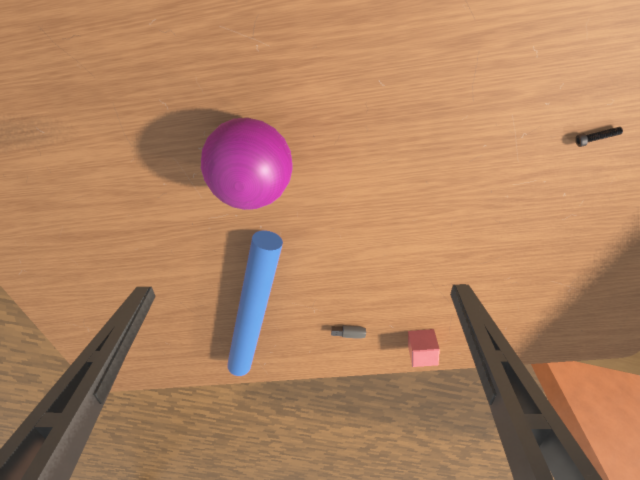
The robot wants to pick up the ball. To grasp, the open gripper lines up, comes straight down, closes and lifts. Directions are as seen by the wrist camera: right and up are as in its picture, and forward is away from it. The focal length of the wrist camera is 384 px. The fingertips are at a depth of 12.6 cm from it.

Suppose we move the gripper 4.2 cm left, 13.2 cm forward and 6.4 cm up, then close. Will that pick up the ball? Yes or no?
Yes

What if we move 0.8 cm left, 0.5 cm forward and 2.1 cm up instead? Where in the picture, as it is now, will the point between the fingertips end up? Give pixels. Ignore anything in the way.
(279, 227)

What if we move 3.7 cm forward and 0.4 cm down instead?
(305, 289)
